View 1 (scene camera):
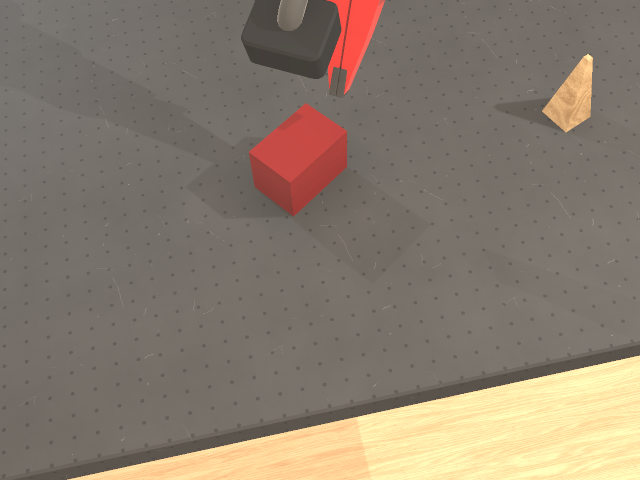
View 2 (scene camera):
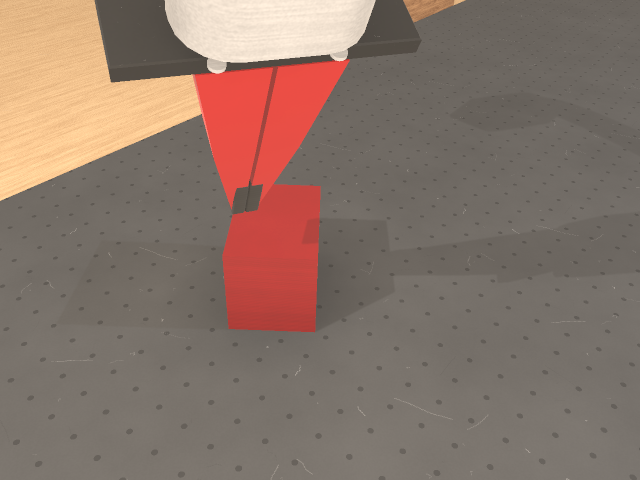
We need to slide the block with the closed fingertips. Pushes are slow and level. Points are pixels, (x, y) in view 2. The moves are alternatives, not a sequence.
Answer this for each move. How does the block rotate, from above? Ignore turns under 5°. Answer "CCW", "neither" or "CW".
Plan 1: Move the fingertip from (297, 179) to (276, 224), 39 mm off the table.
neither
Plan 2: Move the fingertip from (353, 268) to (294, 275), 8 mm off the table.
neither
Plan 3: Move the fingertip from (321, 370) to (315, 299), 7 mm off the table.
CCW
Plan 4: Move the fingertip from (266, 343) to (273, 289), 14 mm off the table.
neither
